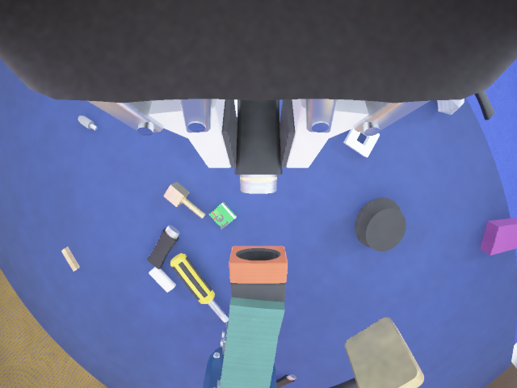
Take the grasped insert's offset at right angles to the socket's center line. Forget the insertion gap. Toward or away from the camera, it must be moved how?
Toward the camera

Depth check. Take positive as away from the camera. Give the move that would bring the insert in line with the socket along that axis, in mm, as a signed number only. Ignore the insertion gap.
-15.9
